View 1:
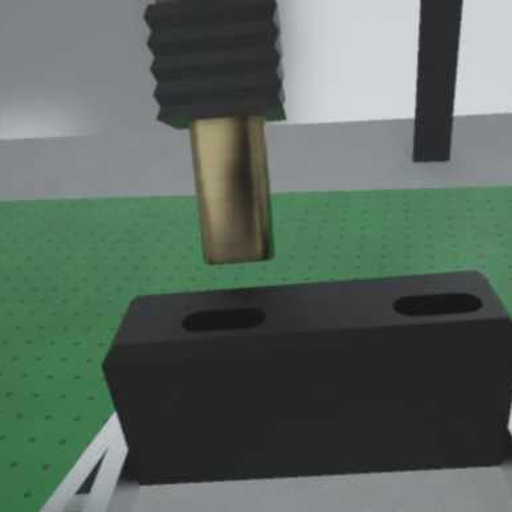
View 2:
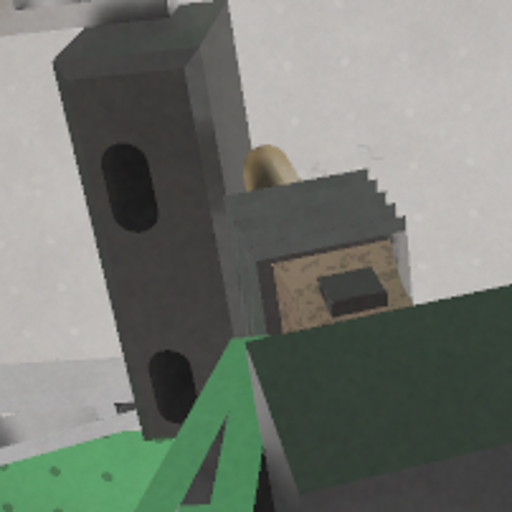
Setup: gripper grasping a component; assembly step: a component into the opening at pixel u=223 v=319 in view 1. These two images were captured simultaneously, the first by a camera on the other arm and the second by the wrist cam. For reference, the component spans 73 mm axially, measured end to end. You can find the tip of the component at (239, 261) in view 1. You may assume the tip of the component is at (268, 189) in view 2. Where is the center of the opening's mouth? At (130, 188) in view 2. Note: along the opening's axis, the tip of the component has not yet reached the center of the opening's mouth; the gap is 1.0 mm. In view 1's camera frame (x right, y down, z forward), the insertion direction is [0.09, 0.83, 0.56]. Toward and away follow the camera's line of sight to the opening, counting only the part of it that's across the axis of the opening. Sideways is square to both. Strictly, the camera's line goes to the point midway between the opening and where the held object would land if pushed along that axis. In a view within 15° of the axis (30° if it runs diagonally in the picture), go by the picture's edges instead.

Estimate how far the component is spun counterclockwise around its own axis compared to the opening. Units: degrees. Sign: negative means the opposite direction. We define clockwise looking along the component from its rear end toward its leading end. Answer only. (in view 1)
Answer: -1

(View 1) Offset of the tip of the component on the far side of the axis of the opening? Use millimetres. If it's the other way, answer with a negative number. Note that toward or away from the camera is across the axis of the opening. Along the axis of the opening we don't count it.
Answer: 17.0

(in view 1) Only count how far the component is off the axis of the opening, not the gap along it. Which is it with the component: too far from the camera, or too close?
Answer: Too far from the camera, 17.0 mm.

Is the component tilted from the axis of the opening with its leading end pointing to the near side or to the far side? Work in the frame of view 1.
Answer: near side

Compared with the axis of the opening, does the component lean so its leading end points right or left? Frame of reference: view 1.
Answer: left

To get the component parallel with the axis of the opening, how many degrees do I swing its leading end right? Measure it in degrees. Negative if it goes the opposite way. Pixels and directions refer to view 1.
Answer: 3
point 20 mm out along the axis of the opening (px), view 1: (200, 176)
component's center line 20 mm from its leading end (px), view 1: (227, 131)
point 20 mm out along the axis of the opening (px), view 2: (89, 261)
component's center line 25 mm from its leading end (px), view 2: (314, 276)
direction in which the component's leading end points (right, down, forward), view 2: [-0.25, -0.43, 0.87]
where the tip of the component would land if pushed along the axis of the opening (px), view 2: (269, 186)
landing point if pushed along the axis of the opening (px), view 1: (240, 266)

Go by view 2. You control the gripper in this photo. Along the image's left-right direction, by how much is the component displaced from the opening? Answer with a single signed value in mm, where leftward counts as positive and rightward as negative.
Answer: -15.5 mm

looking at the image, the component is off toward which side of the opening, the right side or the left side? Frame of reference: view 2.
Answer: the right side
